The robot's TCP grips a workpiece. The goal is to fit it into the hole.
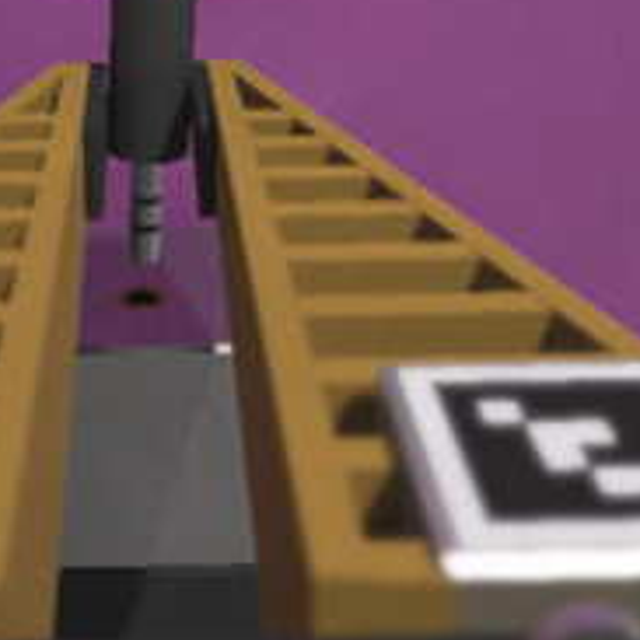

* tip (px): x=142, y=260
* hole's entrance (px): x=141, y=298
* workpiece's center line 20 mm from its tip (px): x=149, y=100
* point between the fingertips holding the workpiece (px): x=149, y=104
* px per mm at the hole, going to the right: 8.2
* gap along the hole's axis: 6.9 mm
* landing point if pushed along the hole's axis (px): x=143, y=314
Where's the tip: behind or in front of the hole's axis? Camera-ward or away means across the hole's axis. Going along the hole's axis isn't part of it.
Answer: in front
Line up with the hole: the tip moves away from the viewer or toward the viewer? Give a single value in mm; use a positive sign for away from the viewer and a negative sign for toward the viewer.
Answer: 3.9
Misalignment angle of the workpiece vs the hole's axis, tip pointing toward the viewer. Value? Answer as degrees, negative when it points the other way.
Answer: 0
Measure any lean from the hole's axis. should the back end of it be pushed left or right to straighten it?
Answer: left
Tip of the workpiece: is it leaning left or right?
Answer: Left.
